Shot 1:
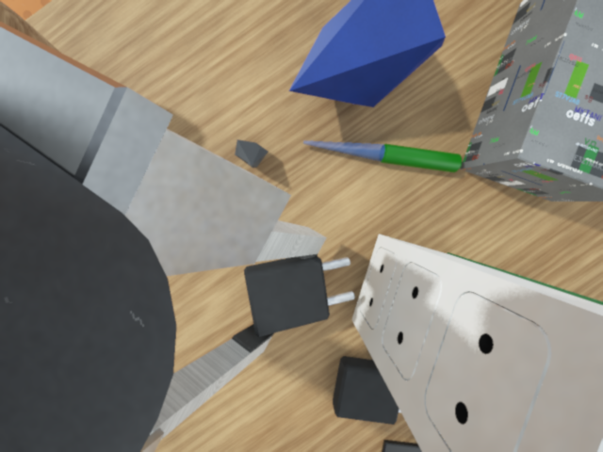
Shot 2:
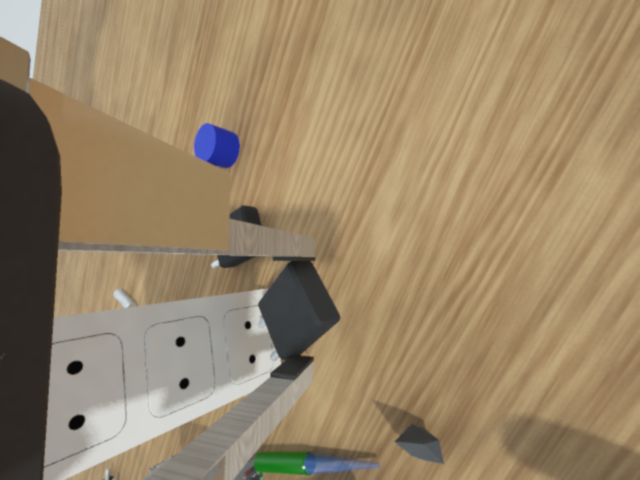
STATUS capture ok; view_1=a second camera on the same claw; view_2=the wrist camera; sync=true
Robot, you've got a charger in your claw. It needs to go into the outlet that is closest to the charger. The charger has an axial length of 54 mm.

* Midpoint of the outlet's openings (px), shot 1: [376, 285]
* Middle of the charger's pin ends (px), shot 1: [351, 278]
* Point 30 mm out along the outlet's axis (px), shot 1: [322, 270]
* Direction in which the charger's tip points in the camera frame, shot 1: [0.96, -0.18, 0.20]
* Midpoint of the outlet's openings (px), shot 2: [250, 342]
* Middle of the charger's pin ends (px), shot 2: [266, 341]
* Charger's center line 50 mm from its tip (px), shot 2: [311, 293]
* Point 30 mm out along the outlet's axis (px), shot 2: [286, 339]
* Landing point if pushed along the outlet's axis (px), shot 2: [250, 342]
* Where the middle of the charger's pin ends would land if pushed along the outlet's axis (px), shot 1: [376, 285]
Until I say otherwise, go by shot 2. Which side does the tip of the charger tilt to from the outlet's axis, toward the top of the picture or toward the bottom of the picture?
Down
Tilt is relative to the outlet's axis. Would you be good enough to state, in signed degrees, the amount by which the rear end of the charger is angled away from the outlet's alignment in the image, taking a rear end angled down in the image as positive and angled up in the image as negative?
-22.7°
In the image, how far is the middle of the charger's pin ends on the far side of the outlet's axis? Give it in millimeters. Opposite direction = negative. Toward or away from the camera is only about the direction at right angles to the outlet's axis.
0.0
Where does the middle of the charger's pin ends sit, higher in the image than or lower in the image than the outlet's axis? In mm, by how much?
0.0 mm
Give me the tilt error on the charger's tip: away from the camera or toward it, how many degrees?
Away from the camera, 15.8°
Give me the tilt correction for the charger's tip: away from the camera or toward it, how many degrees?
Toward the camera, 15.8°
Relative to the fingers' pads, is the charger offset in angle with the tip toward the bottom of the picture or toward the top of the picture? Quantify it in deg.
Down, 36.6°
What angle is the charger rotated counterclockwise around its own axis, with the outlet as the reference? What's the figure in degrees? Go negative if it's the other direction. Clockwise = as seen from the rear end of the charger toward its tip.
-1.2
